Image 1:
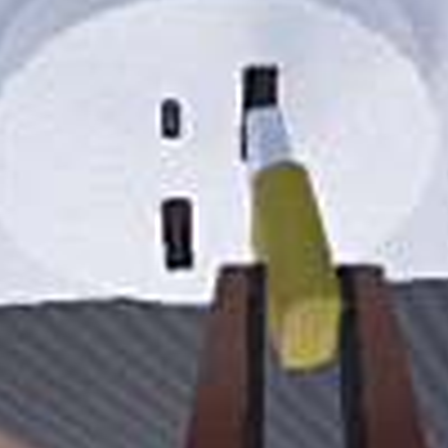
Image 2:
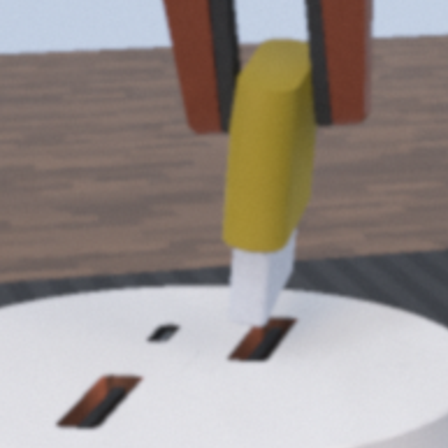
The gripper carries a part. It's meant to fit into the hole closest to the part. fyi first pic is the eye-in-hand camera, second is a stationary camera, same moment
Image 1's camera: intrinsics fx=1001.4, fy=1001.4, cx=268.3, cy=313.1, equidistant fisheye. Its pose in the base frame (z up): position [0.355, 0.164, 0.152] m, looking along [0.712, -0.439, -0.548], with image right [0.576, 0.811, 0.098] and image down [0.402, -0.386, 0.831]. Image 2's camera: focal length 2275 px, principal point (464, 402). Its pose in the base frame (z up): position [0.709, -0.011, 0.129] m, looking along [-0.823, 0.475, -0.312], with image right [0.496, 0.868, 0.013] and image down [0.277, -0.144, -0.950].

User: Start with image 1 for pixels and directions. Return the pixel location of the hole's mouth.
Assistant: (258, 115)

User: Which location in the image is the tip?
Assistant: (262, 149)

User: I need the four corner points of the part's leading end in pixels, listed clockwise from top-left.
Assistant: (247, 109), (280, 104), (276, 184), (246, 189)

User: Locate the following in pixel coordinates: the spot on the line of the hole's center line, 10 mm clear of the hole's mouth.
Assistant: (265, 163)

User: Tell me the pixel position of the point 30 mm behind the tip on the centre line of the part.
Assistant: (308, 327)

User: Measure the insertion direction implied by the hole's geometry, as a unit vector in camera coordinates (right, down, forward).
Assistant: [-0.10, -0.83, 0.55]

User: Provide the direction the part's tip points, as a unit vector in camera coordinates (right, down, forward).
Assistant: [-0.21, -0.88, 0.43]

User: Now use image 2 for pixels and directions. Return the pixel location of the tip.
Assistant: (261, 294)

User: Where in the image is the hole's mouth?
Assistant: (263, 338)

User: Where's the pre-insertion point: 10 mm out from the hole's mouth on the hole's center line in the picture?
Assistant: (262, 264)

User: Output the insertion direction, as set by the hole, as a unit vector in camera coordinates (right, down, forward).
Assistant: [-0.01, 0.95, 0.31]

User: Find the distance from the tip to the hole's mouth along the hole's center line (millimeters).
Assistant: 6.3 mm

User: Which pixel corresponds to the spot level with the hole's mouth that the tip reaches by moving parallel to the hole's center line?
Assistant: (261, 340)

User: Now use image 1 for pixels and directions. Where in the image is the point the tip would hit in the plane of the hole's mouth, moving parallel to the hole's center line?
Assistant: (258, 119)

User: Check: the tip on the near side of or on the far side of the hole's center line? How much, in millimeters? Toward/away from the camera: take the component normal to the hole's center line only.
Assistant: far side, 0.9 mm

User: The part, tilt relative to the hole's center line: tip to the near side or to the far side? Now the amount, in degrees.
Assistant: near side, 7.8 degrees

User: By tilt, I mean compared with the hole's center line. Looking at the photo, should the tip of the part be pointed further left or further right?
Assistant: It should be pointed further right.

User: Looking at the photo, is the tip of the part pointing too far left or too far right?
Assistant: It's pointing too far left.
